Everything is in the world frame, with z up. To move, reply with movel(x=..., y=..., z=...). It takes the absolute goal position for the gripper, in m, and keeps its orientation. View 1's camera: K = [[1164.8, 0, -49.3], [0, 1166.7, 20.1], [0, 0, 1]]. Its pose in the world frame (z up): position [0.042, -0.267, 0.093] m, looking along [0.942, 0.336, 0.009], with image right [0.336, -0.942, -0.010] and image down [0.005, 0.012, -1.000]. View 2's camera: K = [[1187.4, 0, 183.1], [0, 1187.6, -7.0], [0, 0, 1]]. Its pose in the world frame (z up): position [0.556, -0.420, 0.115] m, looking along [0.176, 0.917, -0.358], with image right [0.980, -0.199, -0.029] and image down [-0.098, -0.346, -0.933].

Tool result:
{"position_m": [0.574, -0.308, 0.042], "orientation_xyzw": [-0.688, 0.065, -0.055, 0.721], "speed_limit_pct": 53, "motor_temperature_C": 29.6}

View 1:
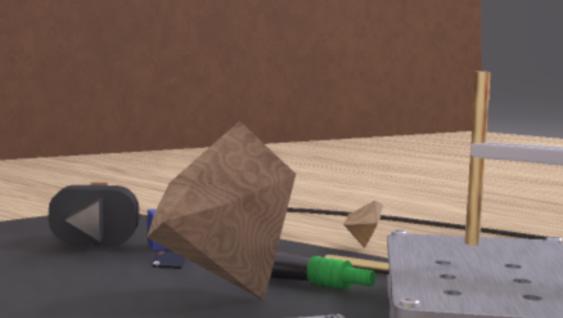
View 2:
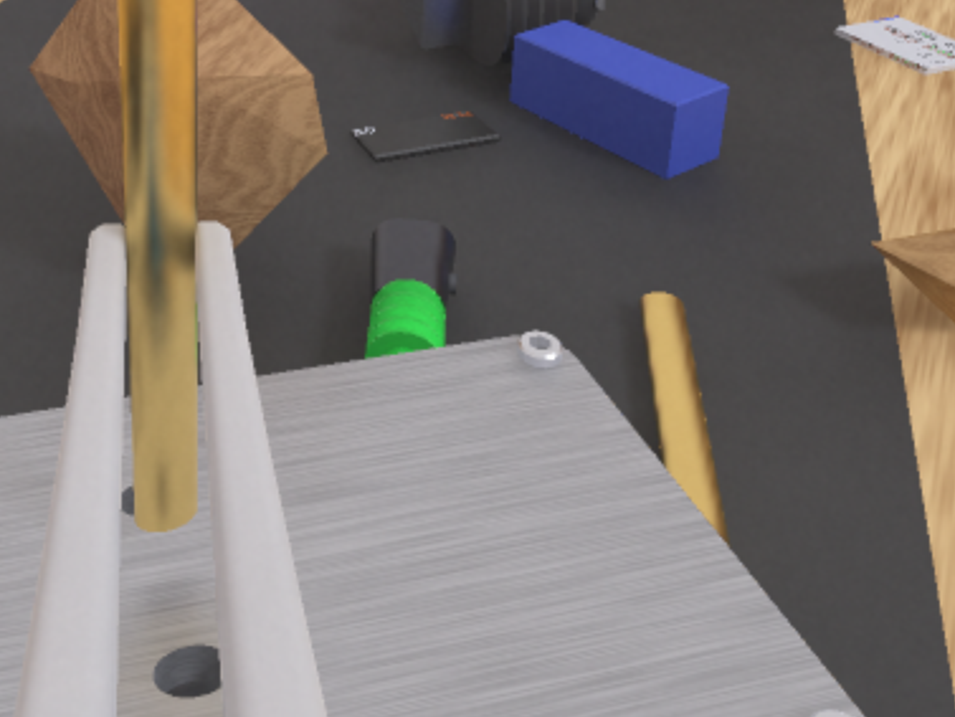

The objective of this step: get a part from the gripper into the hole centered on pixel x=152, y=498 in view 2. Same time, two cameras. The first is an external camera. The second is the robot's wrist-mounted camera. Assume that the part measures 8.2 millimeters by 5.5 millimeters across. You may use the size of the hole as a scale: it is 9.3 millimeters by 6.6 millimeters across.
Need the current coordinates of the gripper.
[0.574, -0.308, 0.042]
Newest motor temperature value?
29.6 C
